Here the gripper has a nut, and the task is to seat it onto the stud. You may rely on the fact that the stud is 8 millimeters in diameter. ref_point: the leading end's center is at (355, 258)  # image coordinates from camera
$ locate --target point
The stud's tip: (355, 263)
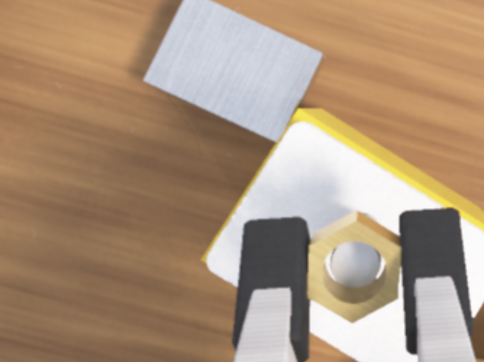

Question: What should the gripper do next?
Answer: Swing the nut's rear end 5 degrees up in the image, pivoting on its leading end. Shift the nut 1 mm down in the image. Then guide it straight on.
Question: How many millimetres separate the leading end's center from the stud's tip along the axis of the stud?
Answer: Unclear when looking along the axis: about 0 to 9 mm. A look from the side would settle it.
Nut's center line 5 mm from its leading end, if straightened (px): (354, 265)
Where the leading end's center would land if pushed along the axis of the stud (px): (355, 257)
